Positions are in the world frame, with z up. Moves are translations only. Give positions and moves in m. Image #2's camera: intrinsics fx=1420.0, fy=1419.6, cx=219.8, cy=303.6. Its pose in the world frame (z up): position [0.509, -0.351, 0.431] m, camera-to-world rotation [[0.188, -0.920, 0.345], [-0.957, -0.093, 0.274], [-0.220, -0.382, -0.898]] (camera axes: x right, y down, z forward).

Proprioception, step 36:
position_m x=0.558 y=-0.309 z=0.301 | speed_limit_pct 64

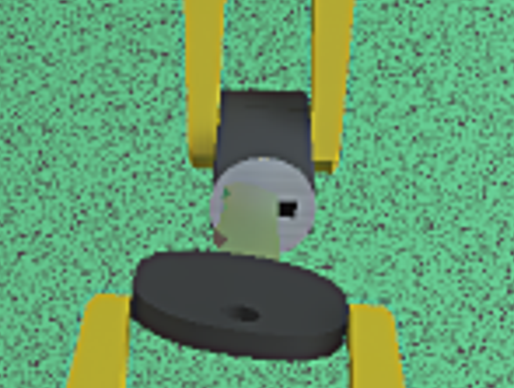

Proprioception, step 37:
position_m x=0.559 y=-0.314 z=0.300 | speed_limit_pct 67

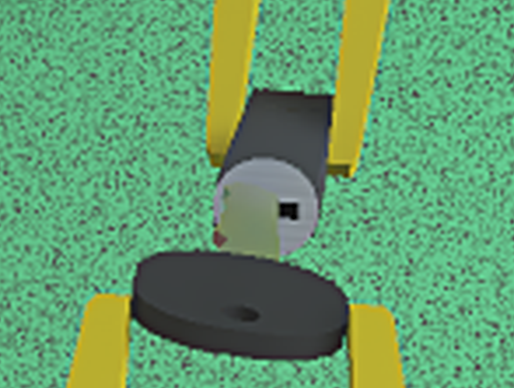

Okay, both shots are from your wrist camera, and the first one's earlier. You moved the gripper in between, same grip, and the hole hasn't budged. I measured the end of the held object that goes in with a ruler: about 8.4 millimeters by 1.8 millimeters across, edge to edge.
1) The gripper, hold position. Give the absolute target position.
x=0.559 y=-0.314 z=0.300

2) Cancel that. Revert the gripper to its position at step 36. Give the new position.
x=0.558 y=-0.309 z=0.301
